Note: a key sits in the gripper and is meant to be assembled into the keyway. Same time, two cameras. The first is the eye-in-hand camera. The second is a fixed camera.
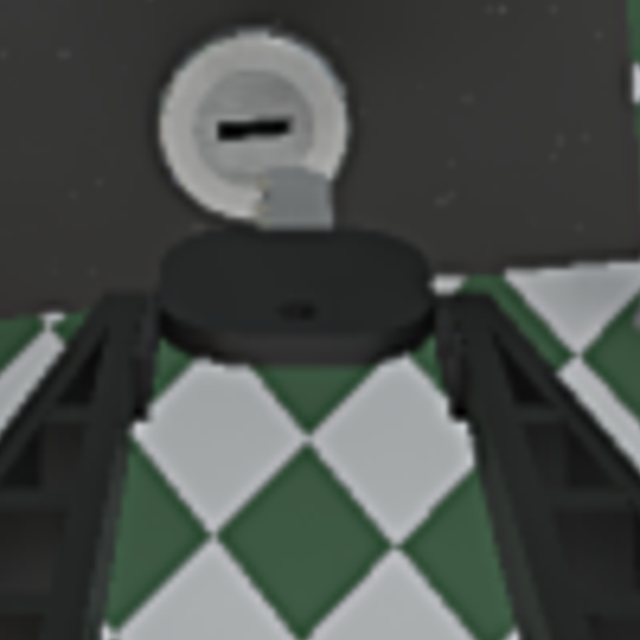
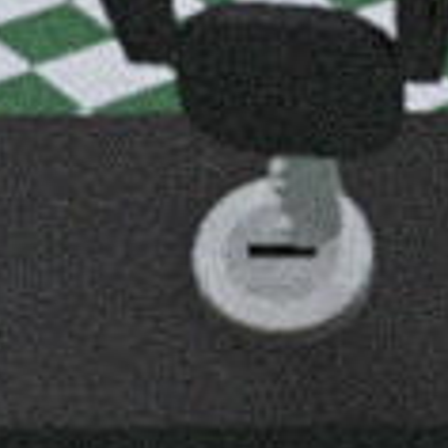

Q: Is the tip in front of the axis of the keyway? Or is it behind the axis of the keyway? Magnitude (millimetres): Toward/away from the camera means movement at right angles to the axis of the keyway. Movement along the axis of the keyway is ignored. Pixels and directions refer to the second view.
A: in front, 3.5 mm
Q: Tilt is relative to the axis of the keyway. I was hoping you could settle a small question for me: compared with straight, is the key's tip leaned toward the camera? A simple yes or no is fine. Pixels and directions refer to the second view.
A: Yes
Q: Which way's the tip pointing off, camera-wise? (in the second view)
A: Toward the camera.
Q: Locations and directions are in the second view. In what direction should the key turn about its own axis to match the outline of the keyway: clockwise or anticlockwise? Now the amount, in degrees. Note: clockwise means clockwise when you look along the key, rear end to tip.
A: anticlockwise, 5.3°
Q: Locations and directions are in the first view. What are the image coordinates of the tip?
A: [288, 174]
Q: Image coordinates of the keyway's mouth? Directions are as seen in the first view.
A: [253, 129]
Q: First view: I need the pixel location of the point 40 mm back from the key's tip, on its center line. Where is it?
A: [296, 317]
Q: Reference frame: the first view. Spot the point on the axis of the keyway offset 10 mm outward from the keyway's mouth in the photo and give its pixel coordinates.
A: [253, 160]
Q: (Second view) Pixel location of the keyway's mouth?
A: [282, 251]
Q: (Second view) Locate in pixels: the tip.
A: [308, 239]
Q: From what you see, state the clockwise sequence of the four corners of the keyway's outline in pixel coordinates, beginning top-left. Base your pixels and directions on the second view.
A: [247, 243], [318, 243], [317, 258], [246, 259]
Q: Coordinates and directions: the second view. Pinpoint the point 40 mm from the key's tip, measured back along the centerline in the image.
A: [287, 51]
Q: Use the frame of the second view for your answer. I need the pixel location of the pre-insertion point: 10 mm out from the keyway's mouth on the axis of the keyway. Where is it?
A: [277, 210]
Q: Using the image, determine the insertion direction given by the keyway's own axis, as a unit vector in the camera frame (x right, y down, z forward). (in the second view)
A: [-0.02, 0.53, 0.85]
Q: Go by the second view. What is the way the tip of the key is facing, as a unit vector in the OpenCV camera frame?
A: [-0.03, 0.57, 0.82]
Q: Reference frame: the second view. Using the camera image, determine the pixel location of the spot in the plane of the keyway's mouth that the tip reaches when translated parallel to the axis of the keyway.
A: [312, 270]
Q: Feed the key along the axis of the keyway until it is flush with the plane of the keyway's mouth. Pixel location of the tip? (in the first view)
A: [287, 149]
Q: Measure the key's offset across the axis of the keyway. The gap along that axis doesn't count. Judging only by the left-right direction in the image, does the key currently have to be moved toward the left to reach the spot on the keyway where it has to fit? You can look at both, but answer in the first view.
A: Yes
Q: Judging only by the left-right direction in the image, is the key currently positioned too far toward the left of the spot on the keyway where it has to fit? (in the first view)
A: No
